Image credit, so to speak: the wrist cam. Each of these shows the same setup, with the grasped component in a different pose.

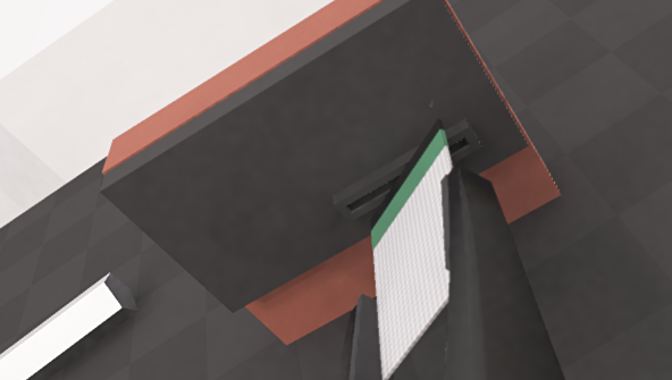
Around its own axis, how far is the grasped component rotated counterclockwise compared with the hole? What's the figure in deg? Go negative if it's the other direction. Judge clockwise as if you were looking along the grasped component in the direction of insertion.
29

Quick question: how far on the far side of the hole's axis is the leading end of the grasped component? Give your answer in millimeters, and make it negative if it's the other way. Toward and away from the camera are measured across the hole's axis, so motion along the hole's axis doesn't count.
-1.9

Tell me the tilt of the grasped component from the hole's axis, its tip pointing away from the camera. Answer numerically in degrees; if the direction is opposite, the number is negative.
2

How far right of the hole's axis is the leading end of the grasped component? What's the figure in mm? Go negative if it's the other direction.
-0.3

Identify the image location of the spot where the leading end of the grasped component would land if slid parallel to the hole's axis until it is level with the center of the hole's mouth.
(404, 168)

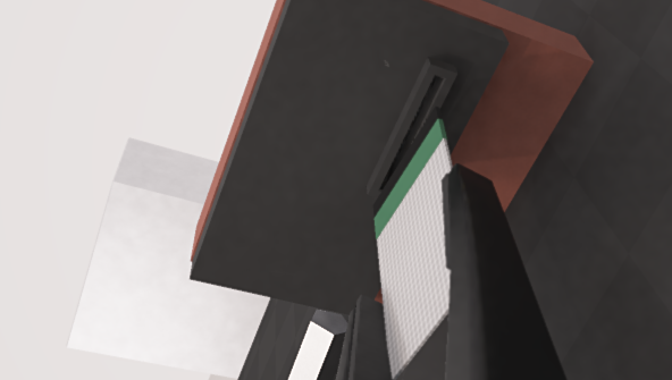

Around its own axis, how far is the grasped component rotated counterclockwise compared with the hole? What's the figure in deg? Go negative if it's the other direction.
-3

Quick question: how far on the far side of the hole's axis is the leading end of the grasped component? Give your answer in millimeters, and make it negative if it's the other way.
2.9

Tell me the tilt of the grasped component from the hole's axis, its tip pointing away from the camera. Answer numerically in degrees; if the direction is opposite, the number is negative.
-5

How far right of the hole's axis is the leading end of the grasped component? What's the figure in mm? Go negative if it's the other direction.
-2.1

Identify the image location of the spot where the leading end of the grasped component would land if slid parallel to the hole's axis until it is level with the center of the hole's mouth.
(403, 151)

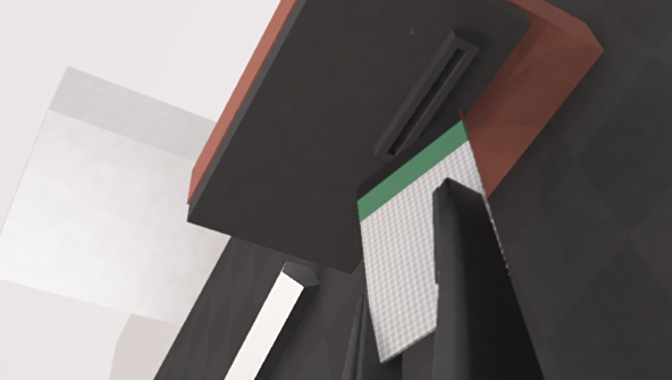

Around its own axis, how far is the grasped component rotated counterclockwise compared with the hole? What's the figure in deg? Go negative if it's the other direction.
-17

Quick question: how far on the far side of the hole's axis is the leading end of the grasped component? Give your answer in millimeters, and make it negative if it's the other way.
2.8

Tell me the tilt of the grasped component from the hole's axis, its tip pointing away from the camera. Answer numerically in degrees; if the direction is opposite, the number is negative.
-2

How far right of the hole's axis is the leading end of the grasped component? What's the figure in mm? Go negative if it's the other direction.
-5.7

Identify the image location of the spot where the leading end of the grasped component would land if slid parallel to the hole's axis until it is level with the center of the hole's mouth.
(401, 122)

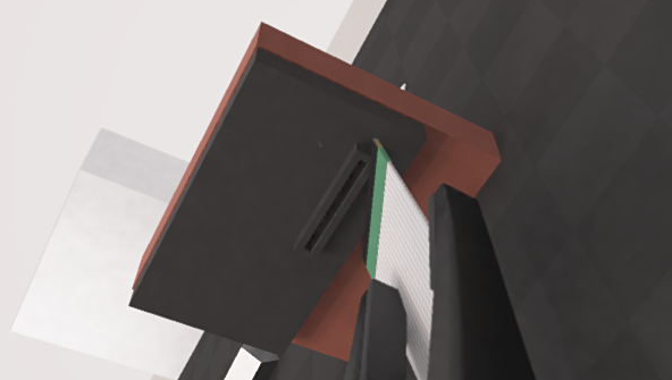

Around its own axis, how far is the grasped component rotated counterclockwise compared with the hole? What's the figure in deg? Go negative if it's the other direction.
23

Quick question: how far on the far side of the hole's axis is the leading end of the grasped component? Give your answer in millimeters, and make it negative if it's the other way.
-13.6

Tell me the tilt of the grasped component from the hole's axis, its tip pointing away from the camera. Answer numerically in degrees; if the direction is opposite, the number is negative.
5

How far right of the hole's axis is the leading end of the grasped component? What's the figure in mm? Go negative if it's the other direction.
7.3

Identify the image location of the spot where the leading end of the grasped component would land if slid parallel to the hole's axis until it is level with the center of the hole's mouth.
(366, 156)

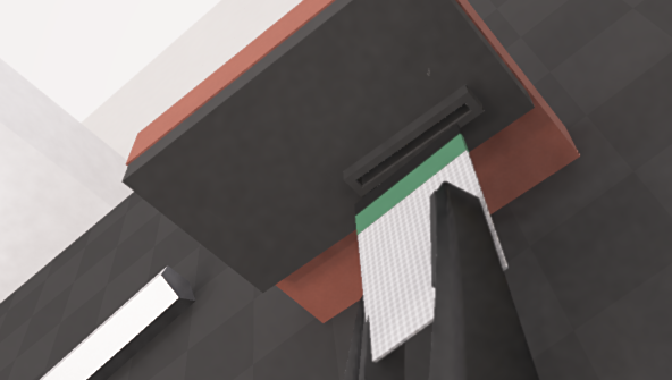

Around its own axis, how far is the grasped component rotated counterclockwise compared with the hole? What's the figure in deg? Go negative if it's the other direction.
3

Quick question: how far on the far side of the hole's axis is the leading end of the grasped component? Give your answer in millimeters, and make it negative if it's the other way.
1.2

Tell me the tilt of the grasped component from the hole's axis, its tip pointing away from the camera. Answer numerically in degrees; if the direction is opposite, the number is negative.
1

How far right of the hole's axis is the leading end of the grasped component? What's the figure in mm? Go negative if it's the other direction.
-2.0

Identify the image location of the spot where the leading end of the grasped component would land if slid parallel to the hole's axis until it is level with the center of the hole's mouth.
(403, 152)

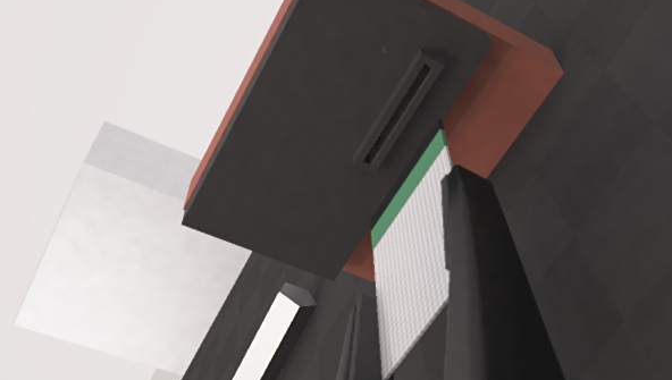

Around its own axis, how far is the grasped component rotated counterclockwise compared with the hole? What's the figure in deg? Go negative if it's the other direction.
0

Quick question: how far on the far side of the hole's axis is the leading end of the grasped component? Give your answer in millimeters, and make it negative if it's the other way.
0.0

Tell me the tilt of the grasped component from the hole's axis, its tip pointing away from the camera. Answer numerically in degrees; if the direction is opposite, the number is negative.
0

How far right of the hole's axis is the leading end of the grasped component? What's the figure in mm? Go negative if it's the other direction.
0.0

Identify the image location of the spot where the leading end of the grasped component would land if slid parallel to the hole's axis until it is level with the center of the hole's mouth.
(396, 117)

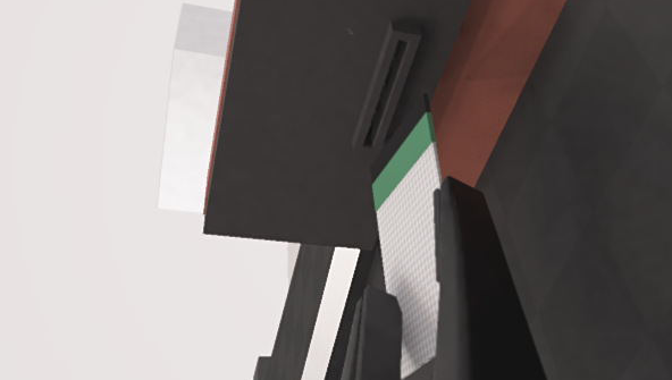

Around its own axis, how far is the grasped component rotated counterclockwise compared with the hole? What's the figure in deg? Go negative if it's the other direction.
-4

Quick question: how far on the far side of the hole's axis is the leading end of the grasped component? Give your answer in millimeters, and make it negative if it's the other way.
-1.5

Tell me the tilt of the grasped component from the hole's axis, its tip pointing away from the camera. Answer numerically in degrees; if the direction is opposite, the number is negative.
-16

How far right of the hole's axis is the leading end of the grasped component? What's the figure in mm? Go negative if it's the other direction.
1.3

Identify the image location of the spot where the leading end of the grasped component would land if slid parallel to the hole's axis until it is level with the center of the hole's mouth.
(390, 90)

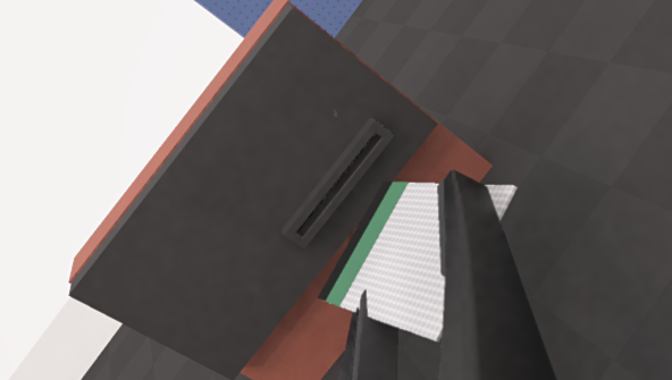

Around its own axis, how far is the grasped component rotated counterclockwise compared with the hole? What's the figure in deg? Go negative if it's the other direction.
0

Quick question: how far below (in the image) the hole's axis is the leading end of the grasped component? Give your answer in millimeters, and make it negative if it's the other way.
5.9

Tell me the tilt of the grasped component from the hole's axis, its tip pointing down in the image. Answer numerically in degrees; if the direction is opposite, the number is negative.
16

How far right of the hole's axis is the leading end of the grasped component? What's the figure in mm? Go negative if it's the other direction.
-0.9

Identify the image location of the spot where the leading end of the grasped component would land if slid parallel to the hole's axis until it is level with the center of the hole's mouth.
(336, 211)
